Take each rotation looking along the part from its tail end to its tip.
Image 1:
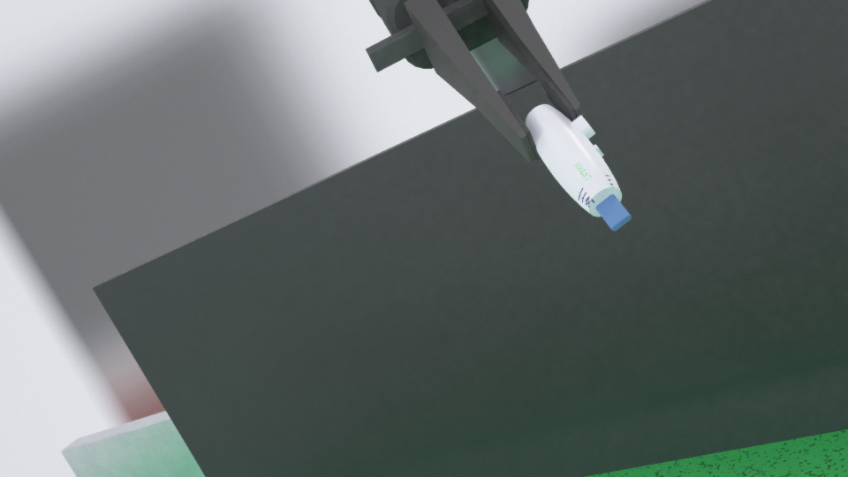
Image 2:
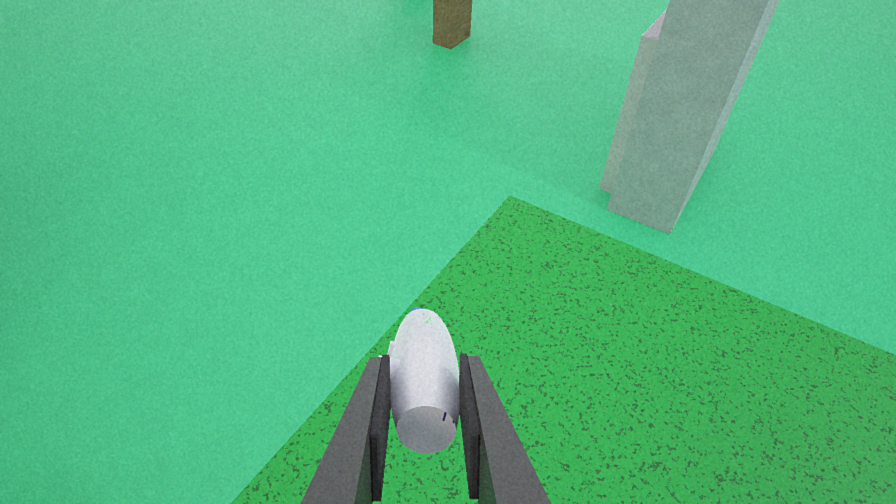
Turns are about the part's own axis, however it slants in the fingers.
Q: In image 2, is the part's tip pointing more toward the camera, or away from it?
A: Away

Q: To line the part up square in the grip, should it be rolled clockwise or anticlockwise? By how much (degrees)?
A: 14.1° anticlockwise

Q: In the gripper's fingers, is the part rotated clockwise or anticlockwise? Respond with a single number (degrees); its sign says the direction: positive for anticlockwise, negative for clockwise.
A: -14.1

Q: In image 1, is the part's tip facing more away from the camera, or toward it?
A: Toward
